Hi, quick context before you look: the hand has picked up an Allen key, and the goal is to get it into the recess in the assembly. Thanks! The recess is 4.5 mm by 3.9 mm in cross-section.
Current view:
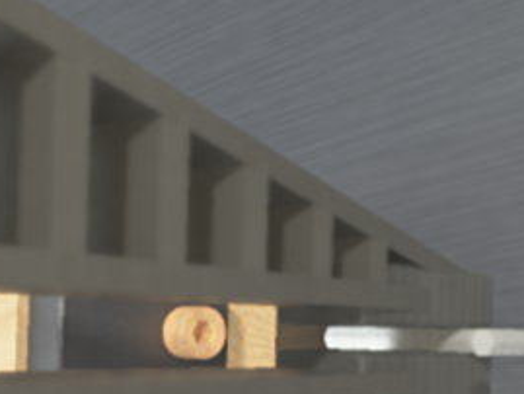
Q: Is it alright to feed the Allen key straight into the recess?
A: Yes. It's lined up and straight, so slide it straight in.
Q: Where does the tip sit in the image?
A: [331, 337]
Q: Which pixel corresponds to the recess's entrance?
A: [204, 332]
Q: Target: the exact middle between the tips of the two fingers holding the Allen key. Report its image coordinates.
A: [451, 340]
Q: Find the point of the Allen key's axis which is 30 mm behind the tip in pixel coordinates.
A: [486, 341]
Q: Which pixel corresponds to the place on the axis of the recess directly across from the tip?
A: [331, 337]
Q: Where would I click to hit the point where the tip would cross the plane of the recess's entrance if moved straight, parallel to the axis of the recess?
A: [205, 332]
